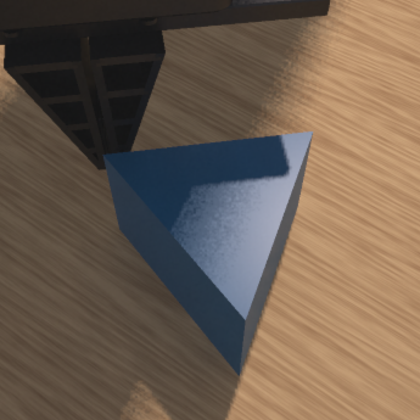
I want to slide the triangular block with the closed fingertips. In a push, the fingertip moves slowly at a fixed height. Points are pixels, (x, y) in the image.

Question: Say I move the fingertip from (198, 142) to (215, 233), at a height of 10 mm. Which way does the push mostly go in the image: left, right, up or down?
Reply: down

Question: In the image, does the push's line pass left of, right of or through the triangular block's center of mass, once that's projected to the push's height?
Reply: Through it

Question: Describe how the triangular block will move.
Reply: It slides along with almost no turn.
